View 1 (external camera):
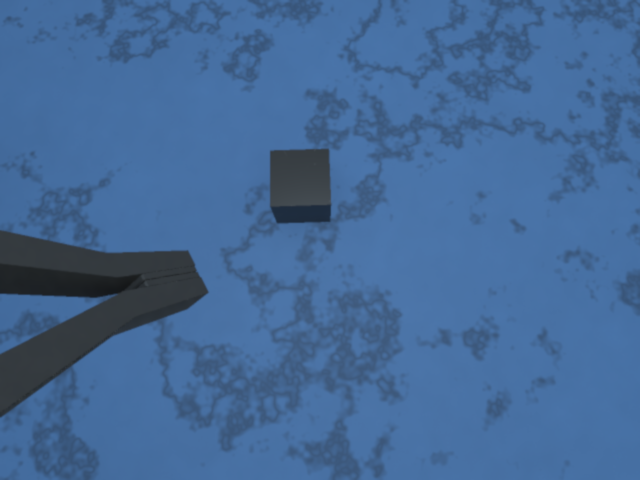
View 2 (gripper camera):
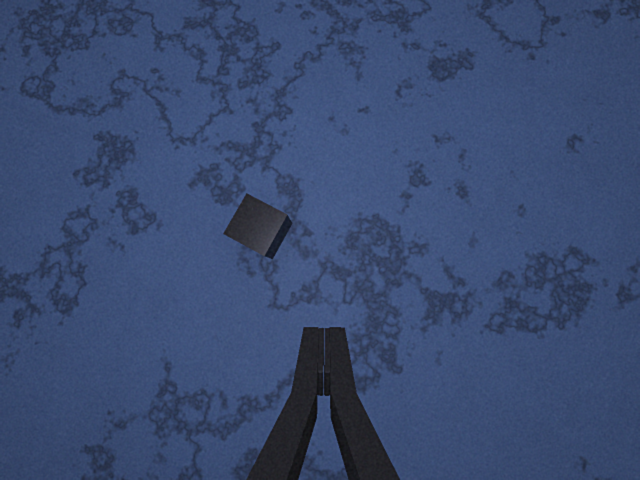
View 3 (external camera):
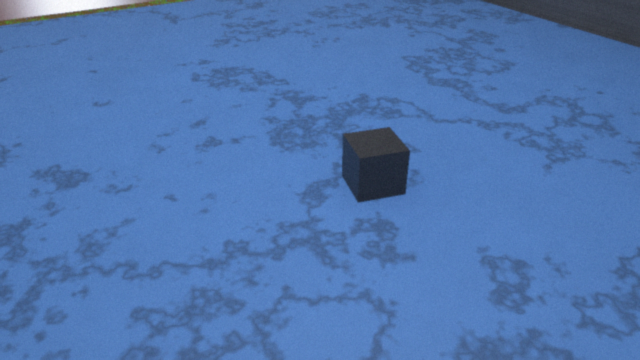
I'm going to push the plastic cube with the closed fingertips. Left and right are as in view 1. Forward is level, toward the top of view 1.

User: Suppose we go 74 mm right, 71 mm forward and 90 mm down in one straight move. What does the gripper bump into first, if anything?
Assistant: Nothing
